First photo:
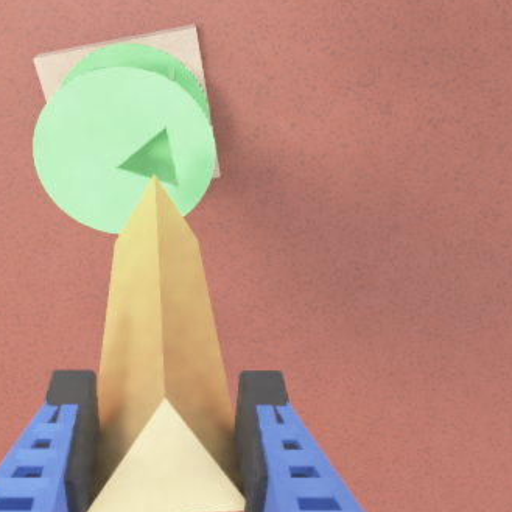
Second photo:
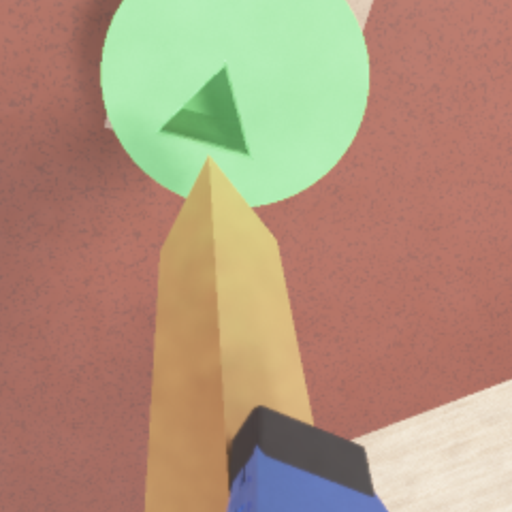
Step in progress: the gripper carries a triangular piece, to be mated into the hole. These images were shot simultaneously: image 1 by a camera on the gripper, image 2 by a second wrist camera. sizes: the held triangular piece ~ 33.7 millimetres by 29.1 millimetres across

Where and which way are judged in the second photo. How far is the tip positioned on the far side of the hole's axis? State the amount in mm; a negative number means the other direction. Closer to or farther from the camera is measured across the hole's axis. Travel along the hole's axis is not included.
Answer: 5.3

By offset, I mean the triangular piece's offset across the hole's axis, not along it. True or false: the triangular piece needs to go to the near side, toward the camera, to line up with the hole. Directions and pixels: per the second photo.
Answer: True

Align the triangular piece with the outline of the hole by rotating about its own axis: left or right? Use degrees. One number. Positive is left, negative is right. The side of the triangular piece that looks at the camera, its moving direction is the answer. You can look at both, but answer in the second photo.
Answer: -20

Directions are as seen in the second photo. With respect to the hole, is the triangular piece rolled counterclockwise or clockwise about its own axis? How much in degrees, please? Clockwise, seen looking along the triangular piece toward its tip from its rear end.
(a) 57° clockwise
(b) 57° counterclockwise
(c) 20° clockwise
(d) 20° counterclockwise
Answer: d

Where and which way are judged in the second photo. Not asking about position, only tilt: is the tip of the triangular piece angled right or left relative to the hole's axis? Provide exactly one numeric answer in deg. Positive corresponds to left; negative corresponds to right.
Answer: 5

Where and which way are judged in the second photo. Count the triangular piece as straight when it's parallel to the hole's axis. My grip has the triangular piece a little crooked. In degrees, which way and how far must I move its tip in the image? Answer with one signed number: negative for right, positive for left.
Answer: -5°

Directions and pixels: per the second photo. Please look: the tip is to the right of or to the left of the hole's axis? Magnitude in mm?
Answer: right, 5.5 mm

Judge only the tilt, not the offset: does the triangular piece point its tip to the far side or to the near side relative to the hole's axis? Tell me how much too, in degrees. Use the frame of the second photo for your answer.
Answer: near side, 5°

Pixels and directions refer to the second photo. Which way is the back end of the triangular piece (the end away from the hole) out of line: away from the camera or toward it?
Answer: Away from the camera
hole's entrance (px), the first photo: (153, 162)
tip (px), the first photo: (155, 219)
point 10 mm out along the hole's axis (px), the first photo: (153, 170)
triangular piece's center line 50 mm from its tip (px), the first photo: (158, 285)
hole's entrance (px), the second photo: (210, 119)
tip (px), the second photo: (215, 217)
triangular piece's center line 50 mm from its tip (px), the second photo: (223, 331)
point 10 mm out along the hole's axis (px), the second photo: (209, 127)
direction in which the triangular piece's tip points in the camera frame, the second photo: [-0.08, -0.52, 0.85]
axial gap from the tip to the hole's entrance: 71.6 mm
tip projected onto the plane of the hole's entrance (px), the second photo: (223, 135)
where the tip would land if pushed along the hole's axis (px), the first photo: (159, 149)
